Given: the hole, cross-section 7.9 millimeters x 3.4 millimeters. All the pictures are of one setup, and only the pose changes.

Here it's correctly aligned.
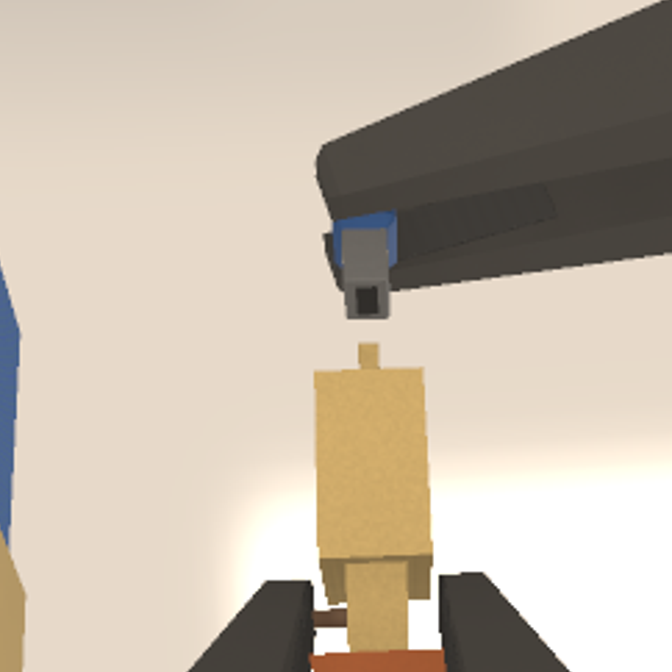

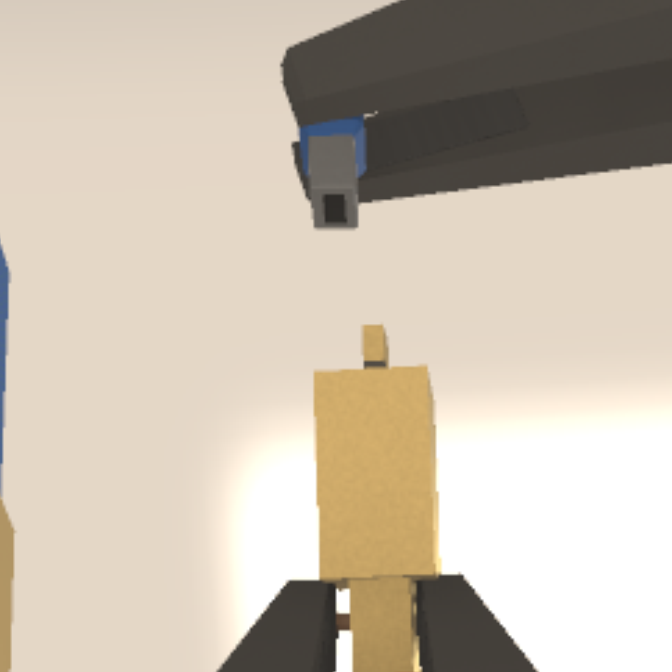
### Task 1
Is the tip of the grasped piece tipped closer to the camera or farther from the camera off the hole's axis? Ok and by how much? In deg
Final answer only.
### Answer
Closer, 11.0°
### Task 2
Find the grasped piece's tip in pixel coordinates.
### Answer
(375, 332)
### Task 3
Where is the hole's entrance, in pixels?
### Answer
(334, 209)
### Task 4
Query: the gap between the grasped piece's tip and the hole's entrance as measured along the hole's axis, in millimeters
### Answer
24 mm
